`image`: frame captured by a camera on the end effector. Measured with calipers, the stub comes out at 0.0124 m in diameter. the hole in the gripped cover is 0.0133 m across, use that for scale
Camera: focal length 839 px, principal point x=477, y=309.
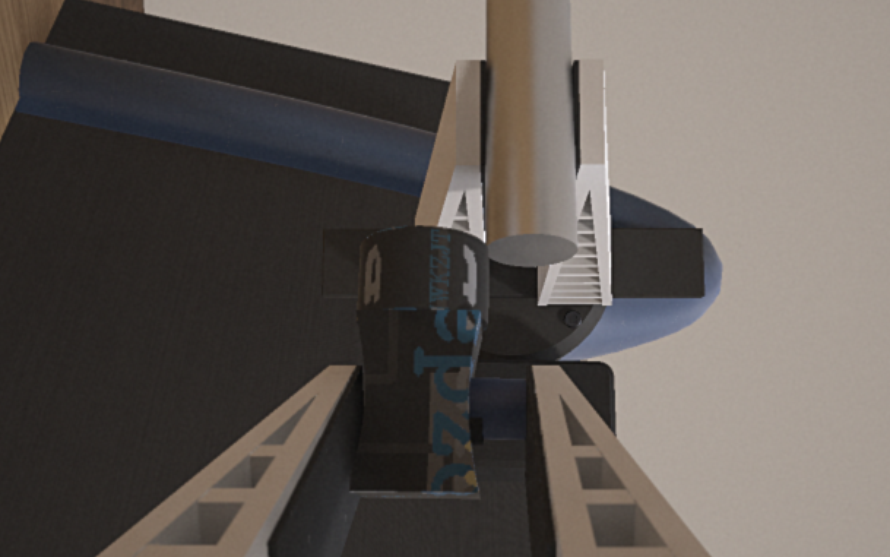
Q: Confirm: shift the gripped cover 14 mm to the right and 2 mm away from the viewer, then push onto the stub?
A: Yes. It's already straight, so go ahead.
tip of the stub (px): x=531, y=251
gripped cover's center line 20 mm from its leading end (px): x=420, y=398
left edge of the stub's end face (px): x=485, y=250
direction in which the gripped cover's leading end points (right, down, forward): [0.01, -0.96, 0.27]
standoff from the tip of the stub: 0 mm
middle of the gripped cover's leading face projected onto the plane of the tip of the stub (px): x=425, y=245
